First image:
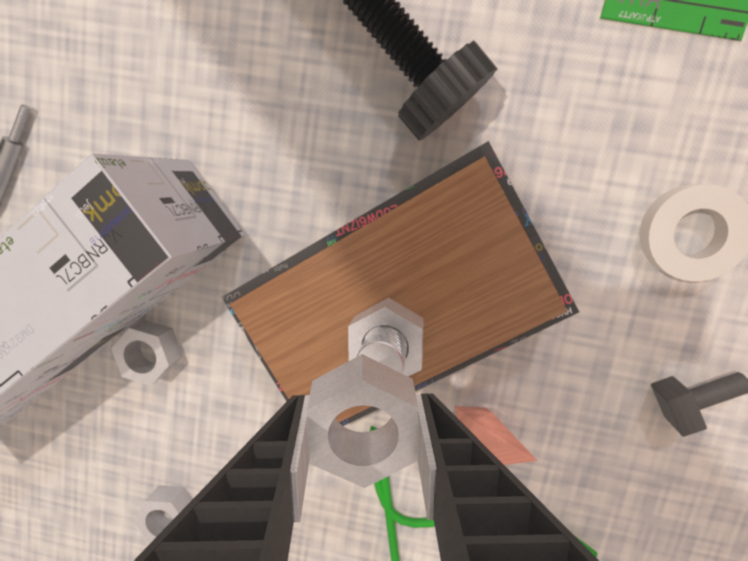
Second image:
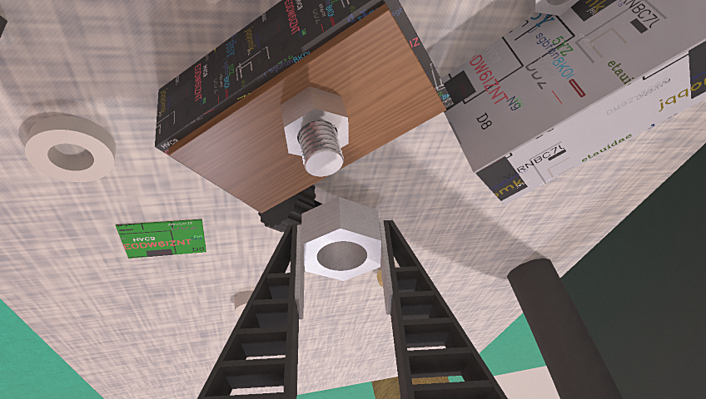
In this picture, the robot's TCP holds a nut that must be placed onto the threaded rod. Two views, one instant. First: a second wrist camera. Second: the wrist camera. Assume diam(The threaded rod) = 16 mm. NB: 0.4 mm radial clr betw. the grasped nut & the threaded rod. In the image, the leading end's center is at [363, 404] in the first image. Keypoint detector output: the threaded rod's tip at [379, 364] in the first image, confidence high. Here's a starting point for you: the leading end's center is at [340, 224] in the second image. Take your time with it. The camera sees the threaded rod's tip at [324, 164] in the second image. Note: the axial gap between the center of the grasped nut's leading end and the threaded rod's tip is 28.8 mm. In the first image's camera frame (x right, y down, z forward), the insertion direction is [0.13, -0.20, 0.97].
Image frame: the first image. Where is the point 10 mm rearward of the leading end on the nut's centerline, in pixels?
[363, 427]
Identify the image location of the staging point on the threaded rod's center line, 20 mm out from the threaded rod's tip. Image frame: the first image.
[370, 391]
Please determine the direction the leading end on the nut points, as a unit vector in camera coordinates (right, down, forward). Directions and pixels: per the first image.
[-0.02, -0.31, 0.95]
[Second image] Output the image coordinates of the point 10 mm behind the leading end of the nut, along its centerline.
[341, 247]
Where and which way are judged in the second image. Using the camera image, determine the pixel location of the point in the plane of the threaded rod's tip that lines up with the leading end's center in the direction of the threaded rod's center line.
[326, 164]
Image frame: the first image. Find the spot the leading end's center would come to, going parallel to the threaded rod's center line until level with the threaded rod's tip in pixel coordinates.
[377, 364]
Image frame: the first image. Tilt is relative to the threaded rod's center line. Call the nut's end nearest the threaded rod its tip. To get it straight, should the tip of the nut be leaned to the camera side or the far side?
Lean it 3° to the far side.
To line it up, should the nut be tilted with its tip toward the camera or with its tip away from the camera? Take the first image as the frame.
Tilt it 3° with its tip away from the camera.
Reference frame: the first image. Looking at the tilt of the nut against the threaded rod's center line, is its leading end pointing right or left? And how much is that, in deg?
10° left
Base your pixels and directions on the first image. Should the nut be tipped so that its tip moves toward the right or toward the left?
Its tip should move toward the right.
